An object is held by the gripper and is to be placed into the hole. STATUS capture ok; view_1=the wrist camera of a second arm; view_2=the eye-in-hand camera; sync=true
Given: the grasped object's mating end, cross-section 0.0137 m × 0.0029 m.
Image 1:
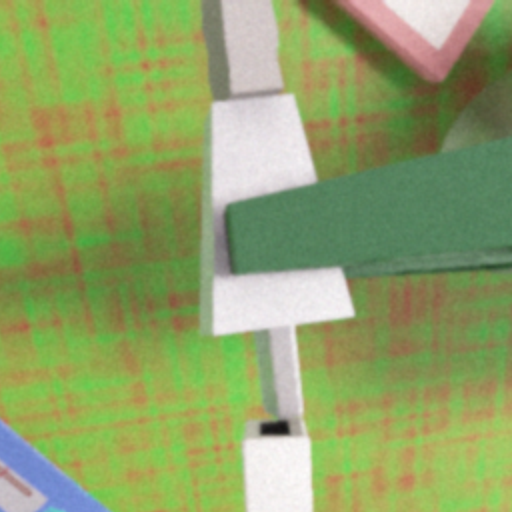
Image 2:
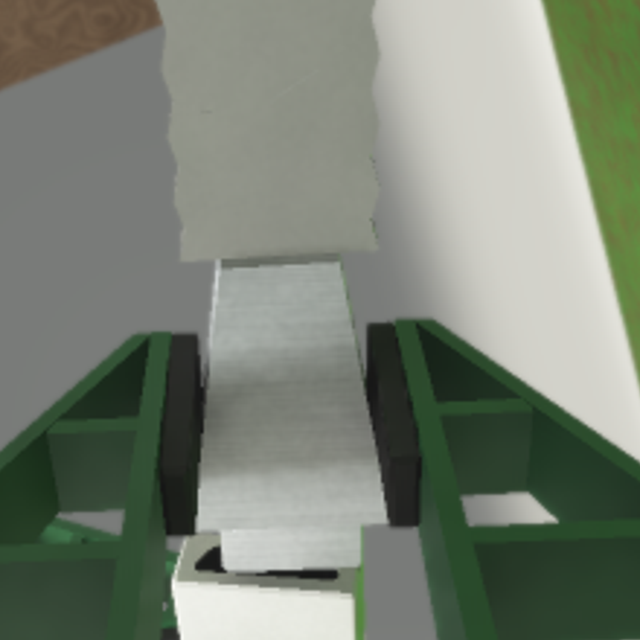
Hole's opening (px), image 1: [274, 428]
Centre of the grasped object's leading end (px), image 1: [281, 413]
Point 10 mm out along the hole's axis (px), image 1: [270, 345]
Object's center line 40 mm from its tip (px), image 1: [240, 56]
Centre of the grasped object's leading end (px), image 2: [292, 560]
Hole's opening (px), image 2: [267, 562]
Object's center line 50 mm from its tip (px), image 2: [269, 56]
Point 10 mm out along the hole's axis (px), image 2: [260, 487]
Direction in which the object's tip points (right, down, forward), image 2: [0.08, 0.82, 0.56]
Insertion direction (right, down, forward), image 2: [0.10, 0.78, 0.62]
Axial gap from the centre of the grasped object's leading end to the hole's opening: 1.4 mm
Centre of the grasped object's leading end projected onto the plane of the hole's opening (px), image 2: [293, 570]
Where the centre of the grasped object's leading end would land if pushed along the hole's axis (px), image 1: [281, 424]

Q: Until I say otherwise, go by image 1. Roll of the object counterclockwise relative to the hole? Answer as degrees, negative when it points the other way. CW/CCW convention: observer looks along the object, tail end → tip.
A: 10

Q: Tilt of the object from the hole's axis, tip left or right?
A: Right

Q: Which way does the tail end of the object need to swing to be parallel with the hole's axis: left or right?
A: Right

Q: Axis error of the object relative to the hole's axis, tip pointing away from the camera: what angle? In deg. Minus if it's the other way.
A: 0

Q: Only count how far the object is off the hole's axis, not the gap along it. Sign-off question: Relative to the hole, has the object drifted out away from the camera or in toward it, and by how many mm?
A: Out away from the camera, 2.8 mm

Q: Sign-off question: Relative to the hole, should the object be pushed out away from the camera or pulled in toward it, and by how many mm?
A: In toward the camera, 2.8 mm

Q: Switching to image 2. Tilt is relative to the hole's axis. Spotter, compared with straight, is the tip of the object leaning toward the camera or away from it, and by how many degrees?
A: Toward the camera, 4°

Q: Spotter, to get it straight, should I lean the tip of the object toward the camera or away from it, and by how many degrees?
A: Away from the camera, 4°

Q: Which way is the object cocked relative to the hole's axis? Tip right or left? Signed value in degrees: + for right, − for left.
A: -1

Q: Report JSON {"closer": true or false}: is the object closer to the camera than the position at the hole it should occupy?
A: {"closer": true}

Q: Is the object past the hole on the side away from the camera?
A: No
